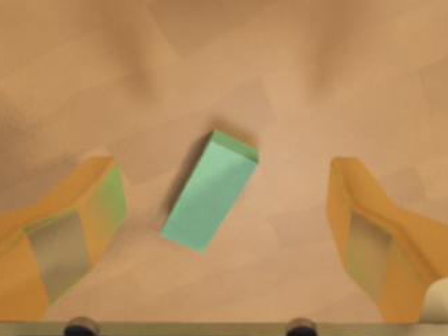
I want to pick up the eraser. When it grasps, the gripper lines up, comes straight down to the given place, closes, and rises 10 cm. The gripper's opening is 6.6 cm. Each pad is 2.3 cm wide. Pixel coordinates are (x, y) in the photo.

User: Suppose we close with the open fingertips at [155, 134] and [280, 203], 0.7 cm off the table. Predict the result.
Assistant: It's held firmly, and lifts cleanly.
